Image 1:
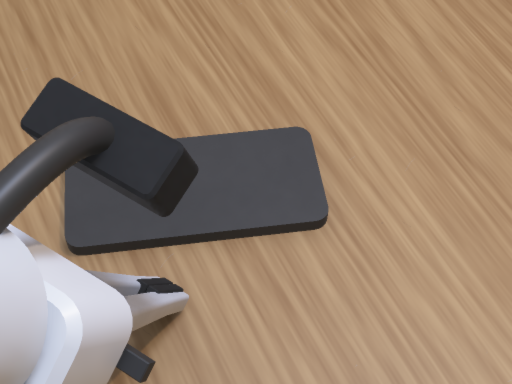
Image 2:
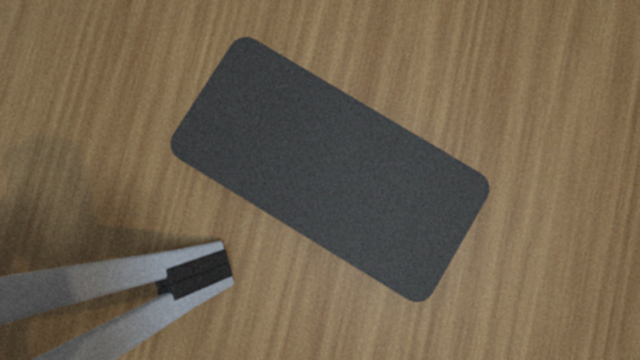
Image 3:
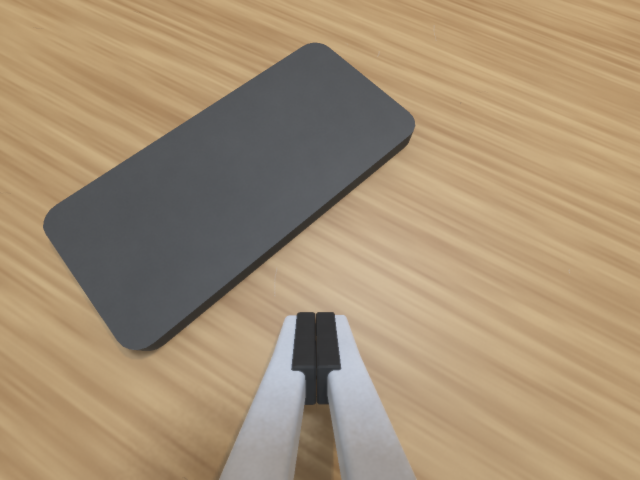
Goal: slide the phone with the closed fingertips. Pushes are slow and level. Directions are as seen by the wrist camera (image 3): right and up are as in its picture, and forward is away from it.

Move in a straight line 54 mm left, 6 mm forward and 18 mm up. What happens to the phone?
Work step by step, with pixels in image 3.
The push goes from [315, 327] to [173, 275].
In image 3, it goes mostly left.
The center of mass is at [243, 173].
The push's line passes below the center of mass.
Pushing left, below the center of mass, turns it clockwise.
Answer: It slides, and turns clockwise by about 15° (seen from above).

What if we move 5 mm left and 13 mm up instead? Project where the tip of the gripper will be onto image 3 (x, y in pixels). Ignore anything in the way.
[302, 291]

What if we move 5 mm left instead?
[301, 327]
